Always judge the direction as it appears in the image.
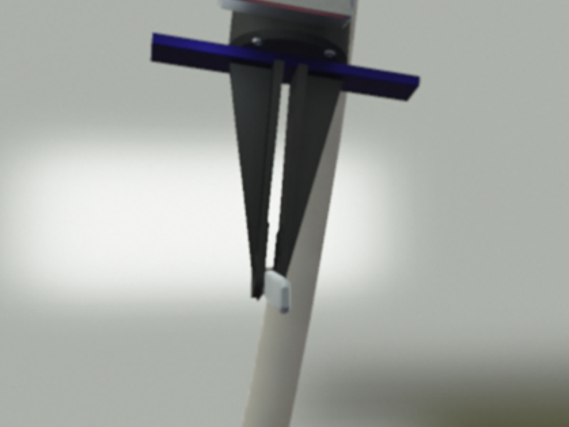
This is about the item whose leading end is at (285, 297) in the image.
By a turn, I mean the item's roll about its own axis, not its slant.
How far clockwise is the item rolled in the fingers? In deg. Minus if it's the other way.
-7

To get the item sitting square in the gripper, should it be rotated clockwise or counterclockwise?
clockwise
